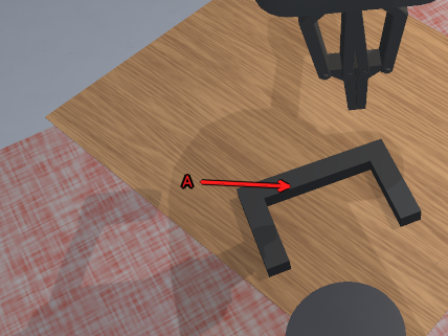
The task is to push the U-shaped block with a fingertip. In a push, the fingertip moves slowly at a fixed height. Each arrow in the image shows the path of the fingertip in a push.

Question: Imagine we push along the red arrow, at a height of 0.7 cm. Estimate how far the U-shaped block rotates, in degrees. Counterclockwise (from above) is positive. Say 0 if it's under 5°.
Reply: 11
